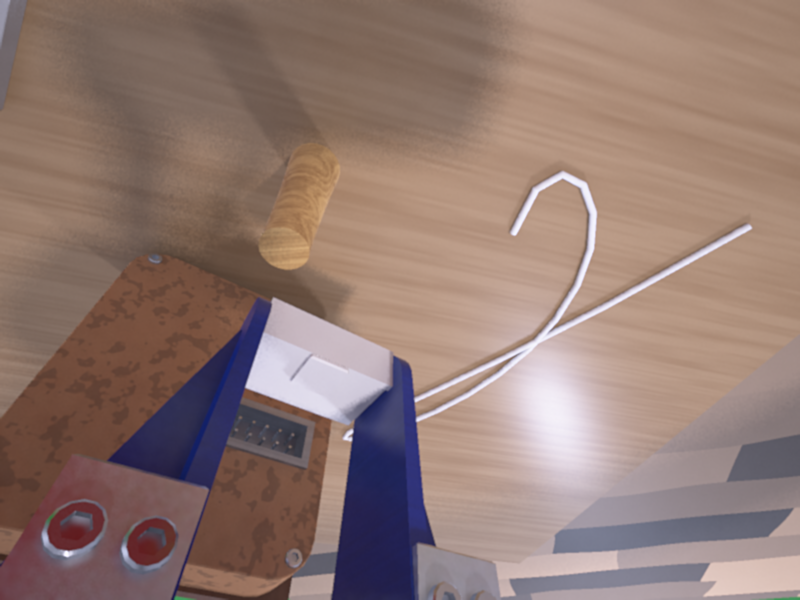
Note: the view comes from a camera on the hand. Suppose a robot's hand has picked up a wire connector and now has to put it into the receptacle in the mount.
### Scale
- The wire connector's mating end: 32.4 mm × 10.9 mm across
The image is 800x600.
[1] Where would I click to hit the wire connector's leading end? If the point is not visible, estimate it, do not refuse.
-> (296, 388)

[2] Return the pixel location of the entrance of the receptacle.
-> (254, 425)

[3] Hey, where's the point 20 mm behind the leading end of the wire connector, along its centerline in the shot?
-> (331, 345)

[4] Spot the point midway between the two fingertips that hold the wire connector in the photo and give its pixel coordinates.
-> (323, 341)

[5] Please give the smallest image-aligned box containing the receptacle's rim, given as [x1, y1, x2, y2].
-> [191, 391, 307, 458]

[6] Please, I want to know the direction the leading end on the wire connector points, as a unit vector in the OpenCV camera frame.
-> [-0.56, 0.63, 0.54]

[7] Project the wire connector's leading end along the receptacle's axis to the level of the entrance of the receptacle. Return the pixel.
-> (263, 431)

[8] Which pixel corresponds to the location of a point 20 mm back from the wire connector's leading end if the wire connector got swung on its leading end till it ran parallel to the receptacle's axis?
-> (330, 344)

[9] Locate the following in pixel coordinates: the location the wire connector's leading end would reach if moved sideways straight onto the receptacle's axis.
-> (286, 381)

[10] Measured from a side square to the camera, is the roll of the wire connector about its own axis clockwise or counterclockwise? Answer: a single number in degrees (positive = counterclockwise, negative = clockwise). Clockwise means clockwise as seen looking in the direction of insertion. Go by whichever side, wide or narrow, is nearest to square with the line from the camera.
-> 21.4

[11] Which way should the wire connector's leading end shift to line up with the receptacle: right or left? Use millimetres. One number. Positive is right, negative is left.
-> -3.3

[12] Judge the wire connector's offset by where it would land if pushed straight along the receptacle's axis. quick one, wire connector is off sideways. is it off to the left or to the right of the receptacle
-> to the right

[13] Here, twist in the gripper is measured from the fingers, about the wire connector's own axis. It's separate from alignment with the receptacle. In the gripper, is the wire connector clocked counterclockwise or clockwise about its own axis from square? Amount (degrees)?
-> 0.0°

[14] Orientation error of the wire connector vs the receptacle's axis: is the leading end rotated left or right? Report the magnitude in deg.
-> left, 1.1°
